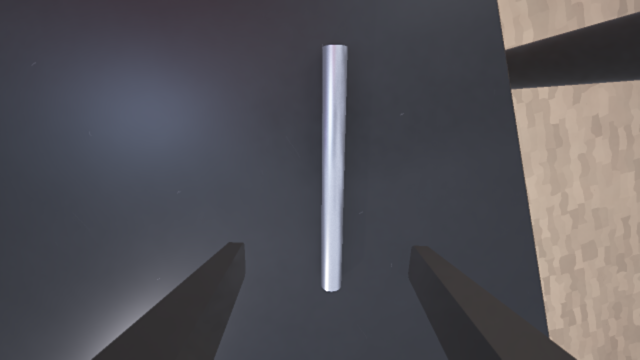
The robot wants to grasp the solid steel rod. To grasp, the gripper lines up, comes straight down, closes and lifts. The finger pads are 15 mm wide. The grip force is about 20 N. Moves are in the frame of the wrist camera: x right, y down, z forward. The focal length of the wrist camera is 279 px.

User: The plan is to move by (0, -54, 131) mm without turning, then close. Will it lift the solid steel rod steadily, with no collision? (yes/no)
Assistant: yes

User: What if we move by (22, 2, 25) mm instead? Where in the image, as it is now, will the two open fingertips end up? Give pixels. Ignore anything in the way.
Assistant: (302, 248) and (437, 250)

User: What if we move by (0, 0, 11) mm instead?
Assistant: (251, 250) and (401, 253)

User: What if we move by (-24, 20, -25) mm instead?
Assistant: (149, 341) and (362, 343)

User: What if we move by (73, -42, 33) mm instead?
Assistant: (400, 160) and (526, 163)
